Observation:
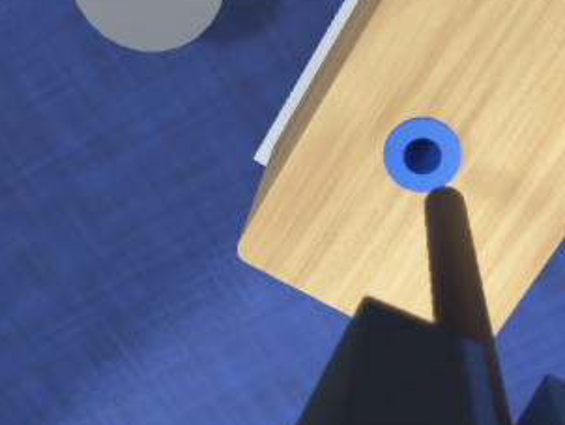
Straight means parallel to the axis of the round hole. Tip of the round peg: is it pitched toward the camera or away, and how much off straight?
Away, 2°

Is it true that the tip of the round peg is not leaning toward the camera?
Yes

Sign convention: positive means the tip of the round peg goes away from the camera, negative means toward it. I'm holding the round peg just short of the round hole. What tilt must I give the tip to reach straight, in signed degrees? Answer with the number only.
-2

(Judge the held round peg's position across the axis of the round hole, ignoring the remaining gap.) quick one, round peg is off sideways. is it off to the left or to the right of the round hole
to the right

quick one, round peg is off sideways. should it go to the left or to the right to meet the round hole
to the left

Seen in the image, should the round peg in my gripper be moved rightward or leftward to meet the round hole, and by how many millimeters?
Leftward, 2 mm

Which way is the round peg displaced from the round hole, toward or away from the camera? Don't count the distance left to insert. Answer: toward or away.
away
